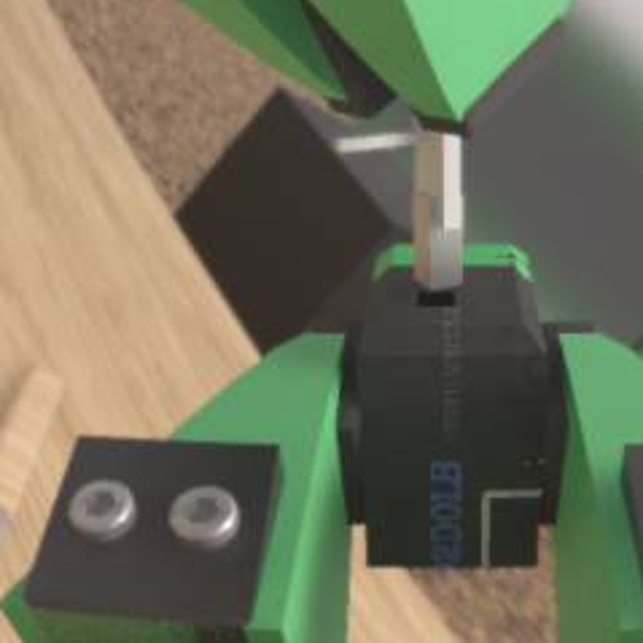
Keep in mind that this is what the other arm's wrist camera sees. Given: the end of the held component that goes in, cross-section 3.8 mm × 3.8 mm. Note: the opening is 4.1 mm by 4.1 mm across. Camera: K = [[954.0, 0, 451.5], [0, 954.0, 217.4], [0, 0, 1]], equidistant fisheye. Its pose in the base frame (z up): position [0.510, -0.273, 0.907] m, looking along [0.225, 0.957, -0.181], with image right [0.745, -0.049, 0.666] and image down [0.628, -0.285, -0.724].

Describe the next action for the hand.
Roll the held component 27° clockwise, as seen from its back end. Move the held component 1.9 mm toward the camera. Then push it straight in.
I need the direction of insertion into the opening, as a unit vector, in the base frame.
[0.67, 0.00, -0.75]
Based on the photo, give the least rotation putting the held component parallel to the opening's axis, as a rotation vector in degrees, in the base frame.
[0, 0, 0]
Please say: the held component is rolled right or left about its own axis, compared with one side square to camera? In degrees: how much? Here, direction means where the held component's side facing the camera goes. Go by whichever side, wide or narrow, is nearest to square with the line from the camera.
Hard to tell from this view: somewhere between 12° right and 47° right. A closer look or another angle would help.
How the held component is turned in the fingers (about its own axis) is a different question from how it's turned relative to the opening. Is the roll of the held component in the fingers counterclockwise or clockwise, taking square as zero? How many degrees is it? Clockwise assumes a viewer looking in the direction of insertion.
Unclear from this view: probably between 33° clockwise and 2° counterclockwise. A closer look or another angle would help.
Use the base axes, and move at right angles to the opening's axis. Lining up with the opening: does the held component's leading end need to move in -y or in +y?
-y
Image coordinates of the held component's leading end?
x=438, y=282
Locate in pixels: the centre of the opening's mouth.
x=435, y=298
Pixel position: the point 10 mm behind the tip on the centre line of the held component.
x=437, y=191
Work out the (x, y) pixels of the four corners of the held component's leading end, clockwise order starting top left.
x=414, y=279, x=446, y=274, x=462, y=285, x=430, y=291
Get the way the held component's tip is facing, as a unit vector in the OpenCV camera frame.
[0.00, 0.96, 0.29]
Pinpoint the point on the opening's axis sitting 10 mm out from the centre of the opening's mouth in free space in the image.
x=435, y=206
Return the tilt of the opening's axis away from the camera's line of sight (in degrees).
69
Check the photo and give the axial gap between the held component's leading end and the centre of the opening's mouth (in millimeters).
1.1
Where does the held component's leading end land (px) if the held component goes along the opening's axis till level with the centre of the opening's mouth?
x=438, y=292
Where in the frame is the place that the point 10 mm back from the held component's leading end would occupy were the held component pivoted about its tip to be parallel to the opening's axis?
x=437, y=191
